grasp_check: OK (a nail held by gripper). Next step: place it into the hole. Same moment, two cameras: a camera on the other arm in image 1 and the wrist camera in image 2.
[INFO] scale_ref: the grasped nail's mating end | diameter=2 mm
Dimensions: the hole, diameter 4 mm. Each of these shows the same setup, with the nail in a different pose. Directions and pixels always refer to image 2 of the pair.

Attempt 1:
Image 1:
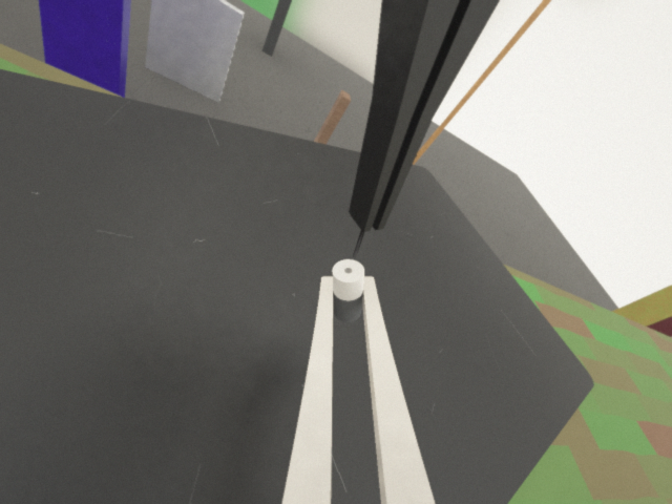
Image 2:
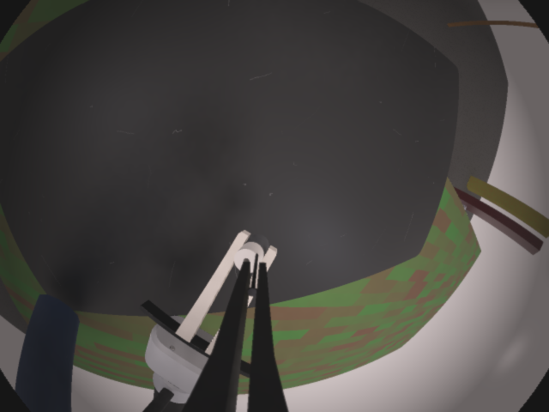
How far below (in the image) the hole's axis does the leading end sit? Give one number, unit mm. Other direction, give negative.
-5.8

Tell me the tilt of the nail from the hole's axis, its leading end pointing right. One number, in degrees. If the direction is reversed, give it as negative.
-10.0

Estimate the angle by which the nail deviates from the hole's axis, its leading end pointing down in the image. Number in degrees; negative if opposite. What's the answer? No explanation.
-5.6

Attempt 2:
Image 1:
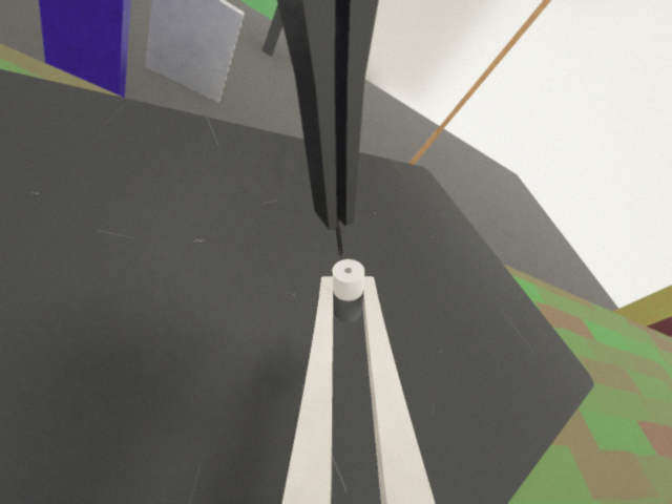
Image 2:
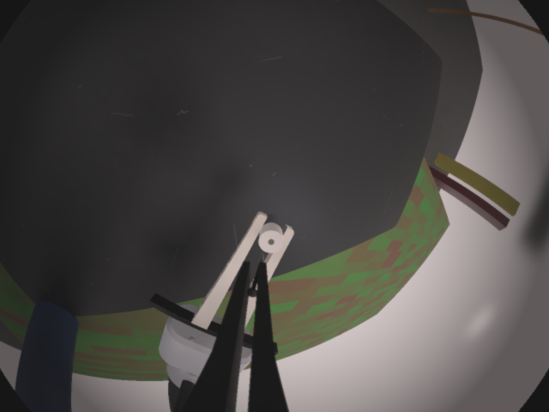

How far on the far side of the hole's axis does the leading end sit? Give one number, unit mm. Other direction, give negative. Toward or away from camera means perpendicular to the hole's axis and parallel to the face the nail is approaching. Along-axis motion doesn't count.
1.2

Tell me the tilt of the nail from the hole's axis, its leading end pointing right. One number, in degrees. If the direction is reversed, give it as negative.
5.9

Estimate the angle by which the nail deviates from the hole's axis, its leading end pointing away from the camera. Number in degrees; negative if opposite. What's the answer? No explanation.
0.2

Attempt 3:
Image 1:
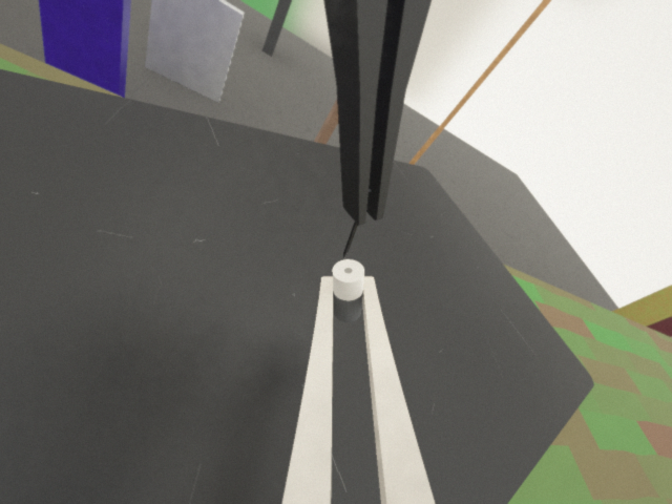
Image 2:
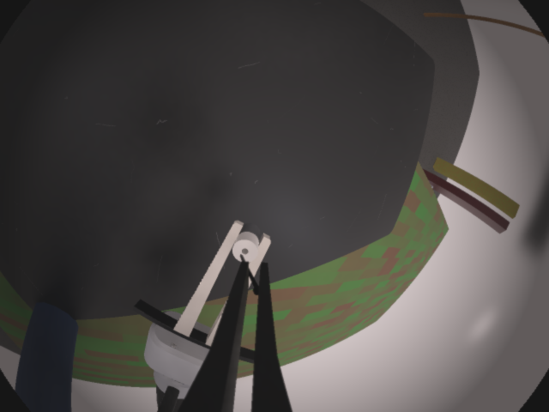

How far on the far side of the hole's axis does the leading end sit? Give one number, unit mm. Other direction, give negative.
-1.4

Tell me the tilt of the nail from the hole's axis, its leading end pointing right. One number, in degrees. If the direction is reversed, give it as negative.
-18.0

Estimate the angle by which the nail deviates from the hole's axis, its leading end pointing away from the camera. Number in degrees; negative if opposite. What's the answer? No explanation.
6.1

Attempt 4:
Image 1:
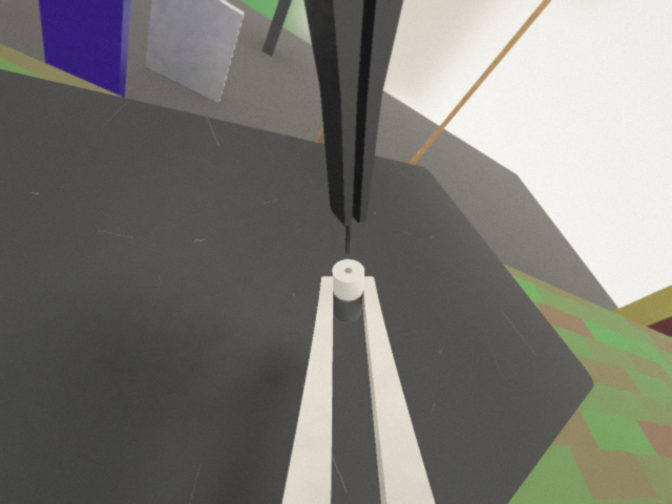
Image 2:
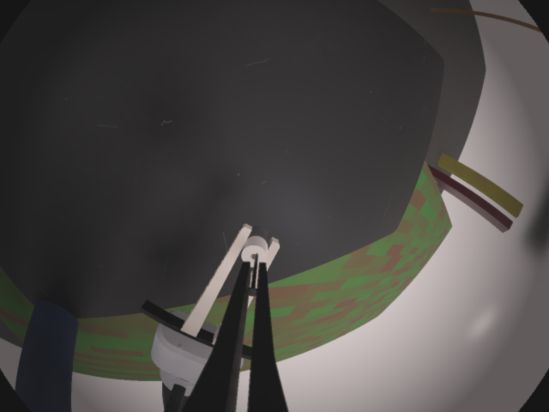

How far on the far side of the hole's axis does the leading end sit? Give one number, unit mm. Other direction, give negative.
-5.2

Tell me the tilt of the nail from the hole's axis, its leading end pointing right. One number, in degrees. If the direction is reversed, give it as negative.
-0.7

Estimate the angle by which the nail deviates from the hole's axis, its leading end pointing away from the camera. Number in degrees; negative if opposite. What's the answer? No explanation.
2.4

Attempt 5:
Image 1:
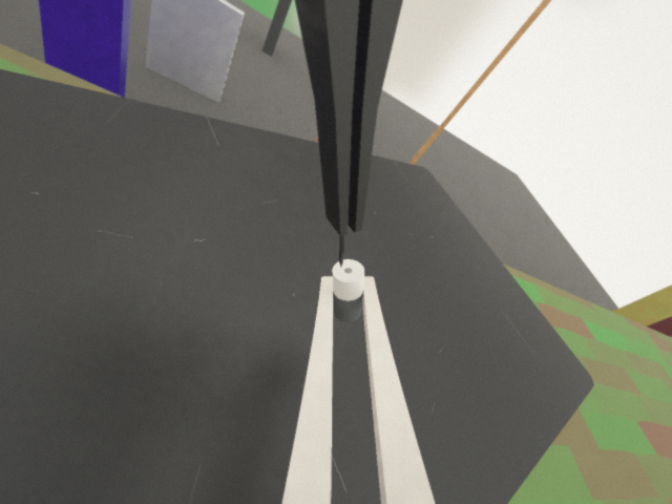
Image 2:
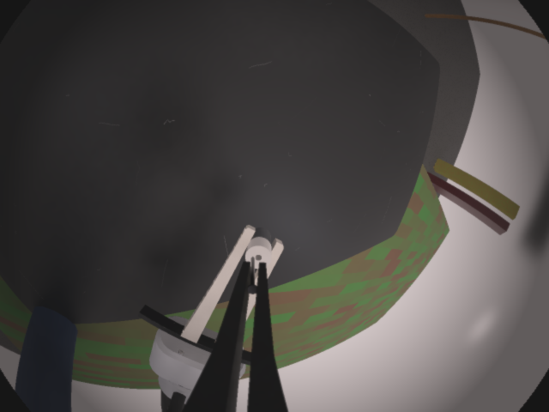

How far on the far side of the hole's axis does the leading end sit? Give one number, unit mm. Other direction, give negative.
-1.3

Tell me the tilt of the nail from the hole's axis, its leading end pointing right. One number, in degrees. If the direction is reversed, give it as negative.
-3.3

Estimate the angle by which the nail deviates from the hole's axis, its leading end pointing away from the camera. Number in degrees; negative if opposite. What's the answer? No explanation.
6.0

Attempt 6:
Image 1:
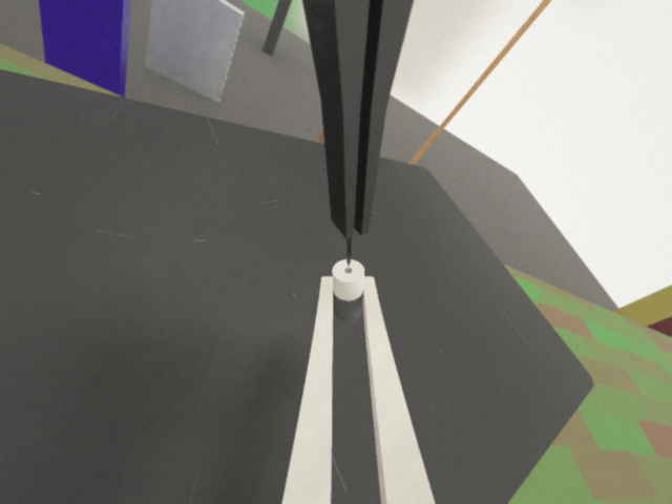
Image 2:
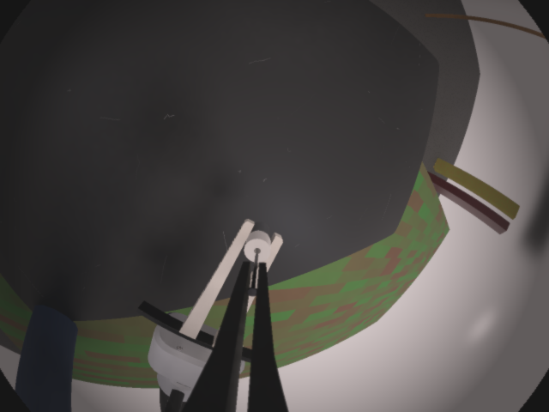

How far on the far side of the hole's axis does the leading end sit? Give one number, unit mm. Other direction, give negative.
0.0

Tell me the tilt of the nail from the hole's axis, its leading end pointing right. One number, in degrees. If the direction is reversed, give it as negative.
0.0

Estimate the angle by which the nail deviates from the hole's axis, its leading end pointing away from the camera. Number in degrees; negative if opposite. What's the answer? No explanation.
0.0
